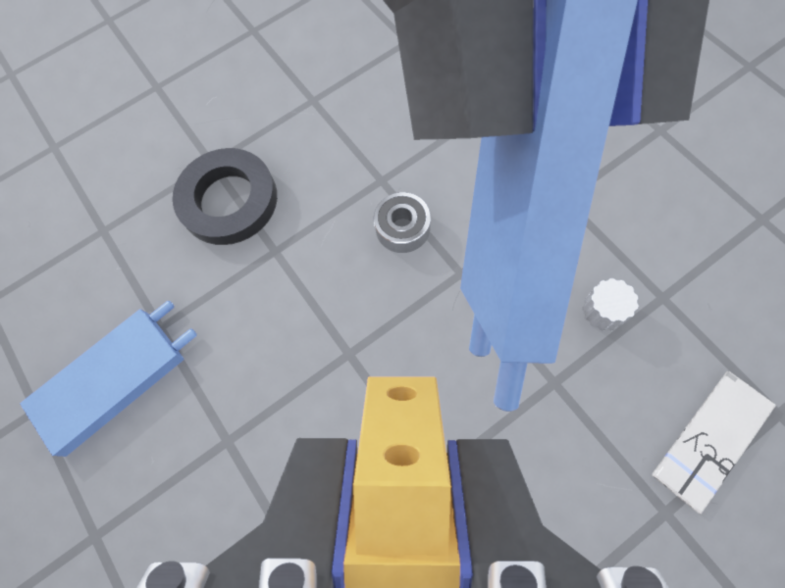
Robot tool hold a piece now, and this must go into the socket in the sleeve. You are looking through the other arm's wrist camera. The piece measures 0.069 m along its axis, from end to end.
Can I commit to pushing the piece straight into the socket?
Not yet. Swing the piece's back end 5.3 deg left and 3.4 deg farther from the camera, pivoting on its tip. Roll it 6.5 deg clockwise, as seen from its back end. Move the piece 14 mm left and 13 mm closer to the camera. Then guide it straight in.
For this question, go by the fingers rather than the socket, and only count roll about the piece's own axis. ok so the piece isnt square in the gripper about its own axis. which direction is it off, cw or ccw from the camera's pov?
cw
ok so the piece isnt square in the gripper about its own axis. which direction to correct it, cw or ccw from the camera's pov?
ccw
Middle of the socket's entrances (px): [402, 420]
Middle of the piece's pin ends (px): [491, 377]
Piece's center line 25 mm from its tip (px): [515, 239]
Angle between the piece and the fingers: 10.1 deg
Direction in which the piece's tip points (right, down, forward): [-0.08, 0.92, 0.38]
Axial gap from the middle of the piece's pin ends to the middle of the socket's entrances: 1 mm
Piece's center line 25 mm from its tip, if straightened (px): [499, 236]
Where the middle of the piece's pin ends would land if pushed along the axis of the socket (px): [490, 384]
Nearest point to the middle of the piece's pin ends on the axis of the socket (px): [402, 412]
